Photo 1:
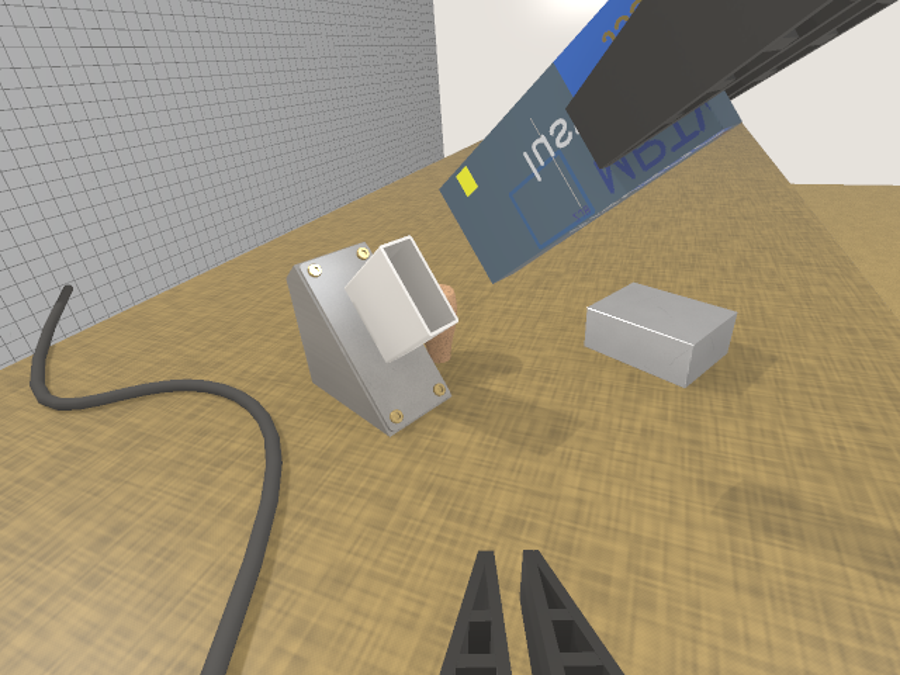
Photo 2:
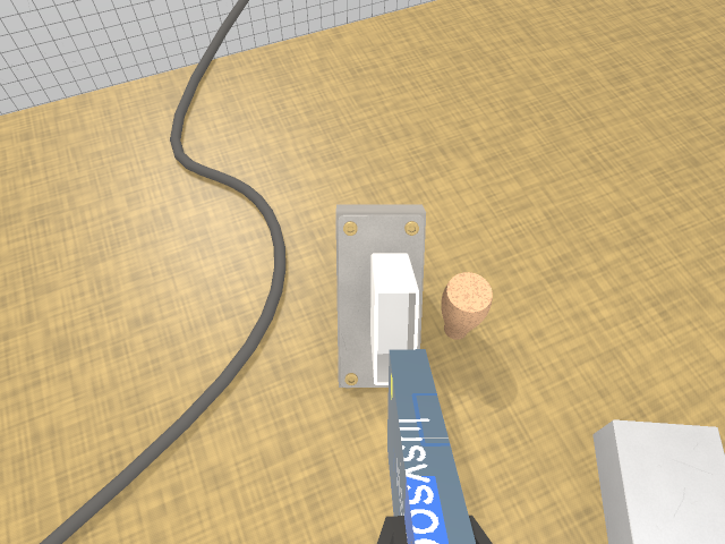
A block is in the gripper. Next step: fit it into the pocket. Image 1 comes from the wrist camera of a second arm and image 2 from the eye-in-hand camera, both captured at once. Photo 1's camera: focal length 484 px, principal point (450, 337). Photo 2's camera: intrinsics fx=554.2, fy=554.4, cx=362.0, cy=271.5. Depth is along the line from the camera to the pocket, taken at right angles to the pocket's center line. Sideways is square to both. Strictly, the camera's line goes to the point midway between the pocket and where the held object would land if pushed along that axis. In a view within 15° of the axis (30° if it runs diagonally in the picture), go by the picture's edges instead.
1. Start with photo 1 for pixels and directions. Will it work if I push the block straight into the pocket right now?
Yes. It's lined up and straight, so push it straight in.
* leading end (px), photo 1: (476, 232)
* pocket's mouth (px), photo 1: (420, 284)
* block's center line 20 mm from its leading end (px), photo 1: (512, 201)
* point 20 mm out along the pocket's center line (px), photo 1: (444, 264)
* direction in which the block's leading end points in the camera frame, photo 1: [-0.51, 0.30, 0.81]
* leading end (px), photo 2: (405, 399)
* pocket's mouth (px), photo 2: (395, 338)
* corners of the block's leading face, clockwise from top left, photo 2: (389, 349), (425, 348), (420, 445), (387, 446)
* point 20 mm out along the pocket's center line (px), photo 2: (400, 364)
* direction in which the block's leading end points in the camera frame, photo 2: [-0.02, -0.35, 0.93]
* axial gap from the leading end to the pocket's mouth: 43.3 mm
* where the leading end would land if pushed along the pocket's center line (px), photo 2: (395, 336)
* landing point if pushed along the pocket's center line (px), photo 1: (418, 282)
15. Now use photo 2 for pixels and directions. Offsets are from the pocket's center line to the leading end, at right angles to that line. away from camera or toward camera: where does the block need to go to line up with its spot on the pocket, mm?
away from camera, 1.1 mm
